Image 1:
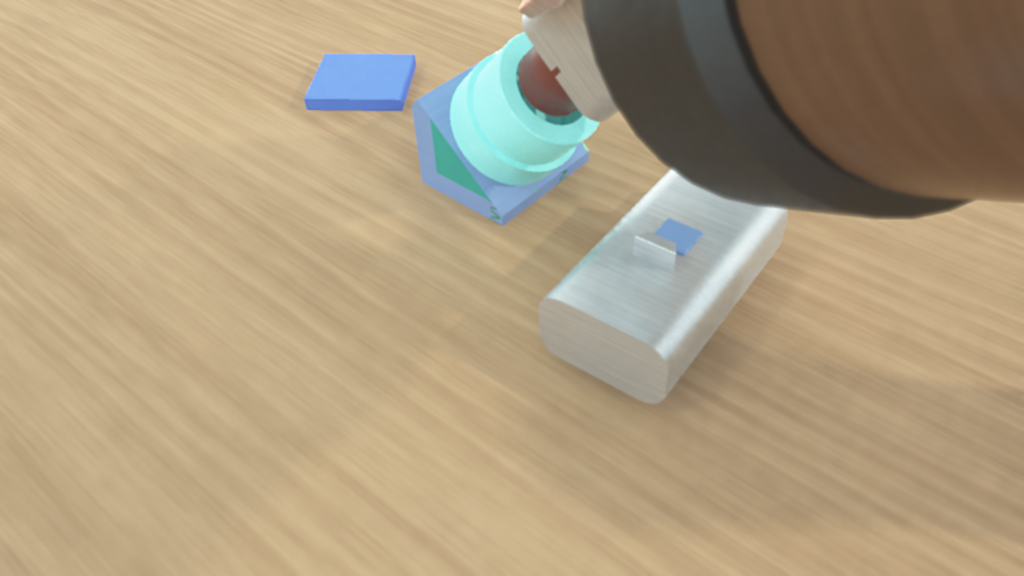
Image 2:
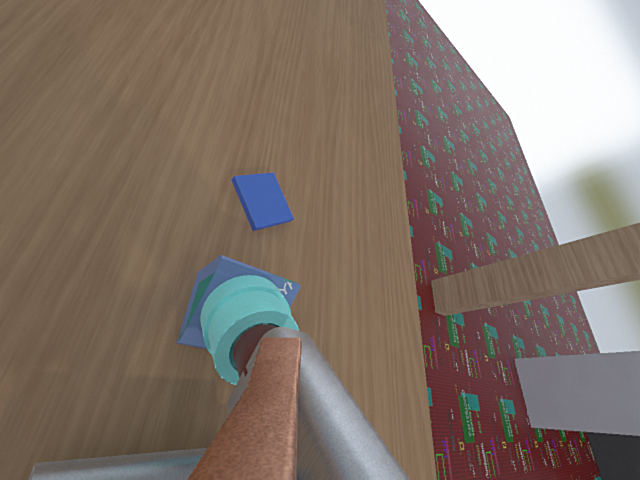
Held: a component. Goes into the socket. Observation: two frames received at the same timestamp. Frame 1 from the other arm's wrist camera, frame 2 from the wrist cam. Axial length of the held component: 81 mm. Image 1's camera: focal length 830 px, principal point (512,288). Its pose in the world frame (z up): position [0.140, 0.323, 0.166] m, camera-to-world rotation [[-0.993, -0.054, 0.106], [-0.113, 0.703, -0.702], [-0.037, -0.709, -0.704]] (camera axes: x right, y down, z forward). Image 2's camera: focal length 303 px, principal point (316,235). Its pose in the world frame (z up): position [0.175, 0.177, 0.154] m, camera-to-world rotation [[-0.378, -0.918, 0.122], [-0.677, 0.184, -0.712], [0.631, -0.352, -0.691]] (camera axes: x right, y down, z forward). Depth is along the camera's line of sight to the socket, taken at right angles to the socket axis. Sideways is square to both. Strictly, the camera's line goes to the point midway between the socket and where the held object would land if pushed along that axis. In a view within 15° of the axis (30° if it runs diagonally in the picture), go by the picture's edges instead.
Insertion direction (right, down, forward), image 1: [-0.47, 0.24, 0.85]
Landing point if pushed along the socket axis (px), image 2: (259,346)
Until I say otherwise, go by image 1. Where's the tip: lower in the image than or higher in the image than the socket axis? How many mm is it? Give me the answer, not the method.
1.3 mm higher
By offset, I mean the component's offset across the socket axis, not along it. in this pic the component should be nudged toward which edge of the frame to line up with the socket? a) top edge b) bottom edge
b
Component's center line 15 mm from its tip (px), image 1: (577,58)
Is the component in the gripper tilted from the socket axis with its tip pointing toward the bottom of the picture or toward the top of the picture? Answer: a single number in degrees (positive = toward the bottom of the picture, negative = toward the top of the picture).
0
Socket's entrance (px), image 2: (259,349)
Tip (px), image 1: (549,83)
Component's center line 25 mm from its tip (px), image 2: (279,393)
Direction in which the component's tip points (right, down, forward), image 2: [-0.43, -0.30, 0.85]
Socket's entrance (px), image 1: (552,86)
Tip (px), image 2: (259,346)
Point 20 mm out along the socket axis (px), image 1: (591,52)
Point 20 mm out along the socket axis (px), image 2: (274,385)
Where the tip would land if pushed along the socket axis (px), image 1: (549,83)
